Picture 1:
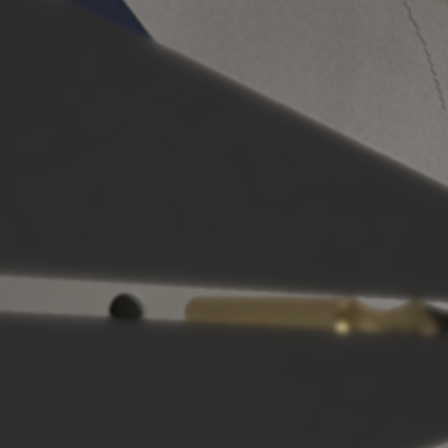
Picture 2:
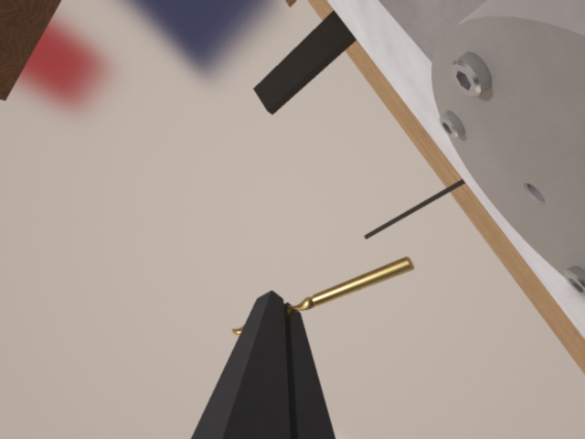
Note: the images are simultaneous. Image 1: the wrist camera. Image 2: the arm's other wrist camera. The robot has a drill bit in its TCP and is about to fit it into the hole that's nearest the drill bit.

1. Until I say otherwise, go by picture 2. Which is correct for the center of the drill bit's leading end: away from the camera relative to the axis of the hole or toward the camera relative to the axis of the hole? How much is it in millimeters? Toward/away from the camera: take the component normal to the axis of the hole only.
Toward, 1 mm
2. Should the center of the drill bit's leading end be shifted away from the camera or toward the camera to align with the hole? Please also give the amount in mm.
Away, 1 mm
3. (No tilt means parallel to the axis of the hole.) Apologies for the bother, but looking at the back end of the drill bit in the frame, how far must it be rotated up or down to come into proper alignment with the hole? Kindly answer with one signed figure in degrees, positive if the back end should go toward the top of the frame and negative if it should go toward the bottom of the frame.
-5°
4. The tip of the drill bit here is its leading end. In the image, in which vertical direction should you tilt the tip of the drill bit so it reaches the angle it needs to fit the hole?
Up
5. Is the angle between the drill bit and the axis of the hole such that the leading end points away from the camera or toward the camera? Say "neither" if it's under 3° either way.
Toward
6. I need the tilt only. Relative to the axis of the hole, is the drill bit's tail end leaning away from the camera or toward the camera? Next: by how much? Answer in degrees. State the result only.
Away, 6°
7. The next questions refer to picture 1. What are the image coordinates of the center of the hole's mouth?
(127, 310)
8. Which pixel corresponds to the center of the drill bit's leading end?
(197, 313)
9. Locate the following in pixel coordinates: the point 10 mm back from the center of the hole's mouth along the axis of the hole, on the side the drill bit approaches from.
(157, 313)
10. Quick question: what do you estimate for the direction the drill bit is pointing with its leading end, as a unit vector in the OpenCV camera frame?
[-0.53, -0.04, 0.85]
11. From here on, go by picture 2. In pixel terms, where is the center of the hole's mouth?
(534, 193)
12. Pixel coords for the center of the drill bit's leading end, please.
(411, 262)
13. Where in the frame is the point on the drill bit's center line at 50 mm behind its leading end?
(250, 325)
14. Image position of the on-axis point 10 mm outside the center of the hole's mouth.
(478, 222)
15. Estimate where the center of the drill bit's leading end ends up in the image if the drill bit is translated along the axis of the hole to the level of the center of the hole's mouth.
(540, 198)
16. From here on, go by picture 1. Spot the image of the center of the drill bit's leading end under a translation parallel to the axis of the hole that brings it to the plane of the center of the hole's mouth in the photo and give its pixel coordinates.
(117, 307)
